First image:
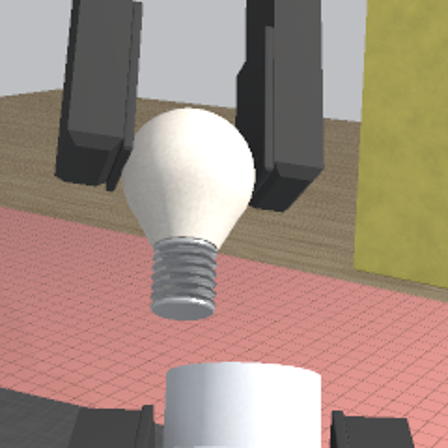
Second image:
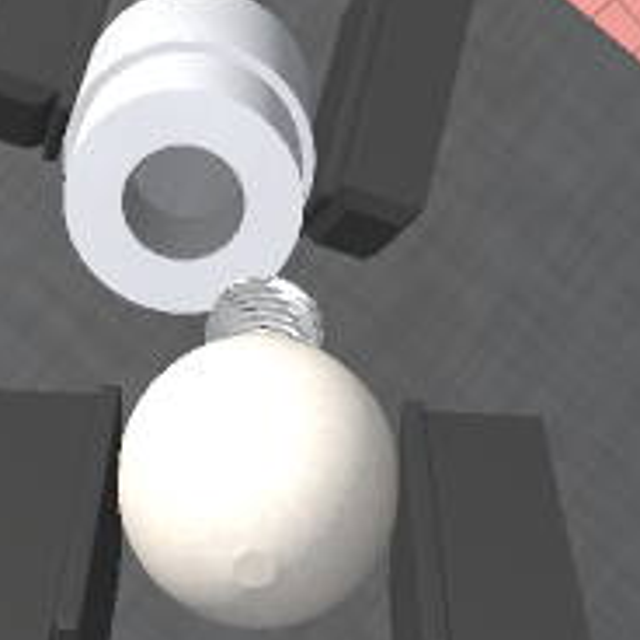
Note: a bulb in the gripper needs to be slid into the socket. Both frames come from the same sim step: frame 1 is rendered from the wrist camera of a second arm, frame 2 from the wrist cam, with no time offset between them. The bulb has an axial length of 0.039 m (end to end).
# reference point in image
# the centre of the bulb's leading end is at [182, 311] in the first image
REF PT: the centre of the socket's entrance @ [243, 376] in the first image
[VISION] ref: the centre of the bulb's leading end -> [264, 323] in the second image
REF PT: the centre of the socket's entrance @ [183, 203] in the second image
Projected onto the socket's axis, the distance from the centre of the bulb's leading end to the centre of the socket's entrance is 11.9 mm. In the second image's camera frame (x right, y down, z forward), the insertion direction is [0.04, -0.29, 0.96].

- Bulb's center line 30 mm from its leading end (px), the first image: [188, 160]
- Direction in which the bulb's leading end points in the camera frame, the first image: [-0.03, 0.92, -0.39]
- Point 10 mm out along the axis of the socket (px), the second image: [178, 240]
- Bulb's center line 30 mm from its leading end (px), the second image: [257, 500]
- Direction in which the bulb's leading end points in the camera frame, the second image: [0.05, -0.36, 0.93]
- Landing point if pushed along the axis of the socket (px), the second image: [265, 274]
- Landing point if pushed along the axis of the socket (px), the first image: [179, 378]
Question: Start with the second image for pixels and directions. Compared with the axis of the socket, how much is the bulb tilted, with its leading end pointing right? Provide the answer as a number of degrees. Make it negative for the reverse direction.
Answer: 1
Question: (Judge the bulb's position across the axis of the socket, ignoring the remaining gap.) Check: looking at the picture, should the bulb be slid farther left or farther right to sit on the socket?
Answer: Farther left
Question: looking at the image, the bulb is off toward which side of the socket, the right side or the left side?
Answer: the right side
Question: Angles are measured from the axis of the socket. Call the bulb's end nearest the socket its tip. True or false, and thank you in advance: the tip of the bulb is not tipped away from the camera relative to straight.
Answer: True
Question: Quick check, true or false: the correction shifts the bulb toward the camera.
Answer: True
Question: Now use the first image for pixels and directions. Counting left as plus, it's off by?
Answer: 11 mm
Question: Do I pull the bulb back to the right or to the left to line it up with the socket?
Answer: right
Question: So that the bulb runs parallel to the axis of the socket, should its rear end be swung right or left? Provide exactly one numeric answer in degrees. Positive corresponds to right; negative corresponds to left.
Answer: 0
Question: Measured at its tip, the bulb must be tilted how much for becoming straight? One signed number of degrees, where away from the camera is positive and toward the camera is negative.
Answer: +4°
